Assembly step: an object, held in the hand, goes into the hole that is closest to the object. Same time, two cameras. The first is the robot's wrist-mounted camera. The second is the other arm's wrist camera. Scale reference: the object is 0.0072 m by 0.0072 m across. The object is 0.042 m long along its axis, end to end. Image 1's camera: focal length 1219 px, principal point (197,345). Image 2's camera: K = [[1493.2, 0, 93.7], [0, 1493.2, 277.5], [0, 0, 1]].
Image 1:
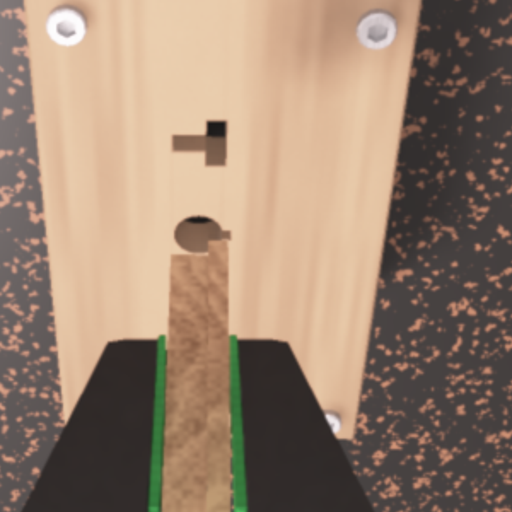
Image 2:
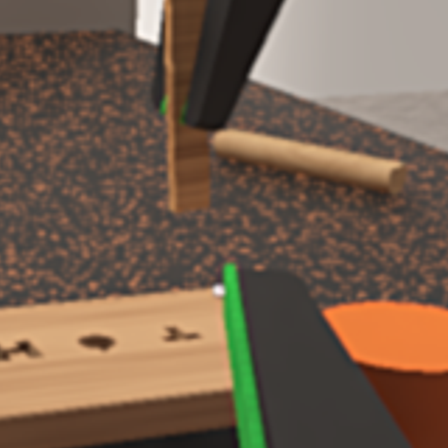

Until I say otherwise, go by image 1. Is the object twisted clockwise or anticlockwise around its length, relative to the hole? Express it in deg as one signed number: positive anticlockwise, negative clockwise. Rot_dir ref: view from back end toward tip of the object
1
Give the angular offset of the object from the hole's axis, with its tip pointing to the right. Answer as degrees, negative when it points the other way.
0
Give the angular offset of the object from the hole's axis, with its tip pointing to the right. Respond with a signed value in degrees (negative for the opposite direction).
0
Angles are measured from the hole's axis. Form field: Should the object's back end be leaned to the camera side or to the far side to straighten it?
The back end should be leaned 4° to the camera side.
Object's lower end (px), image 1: (199,260)
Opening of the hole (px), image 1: (199,143)
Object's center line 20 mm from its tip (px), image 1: (197,381)
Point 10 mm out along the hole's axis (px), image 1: (199,186)
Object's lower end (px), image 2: (184,205)
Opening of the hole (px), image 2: (177,333)
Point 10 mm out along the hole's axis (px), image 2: (179,284)
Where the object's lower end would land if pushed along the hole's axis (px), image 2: (178,333)
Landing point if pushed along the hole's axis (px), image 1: (199,143)
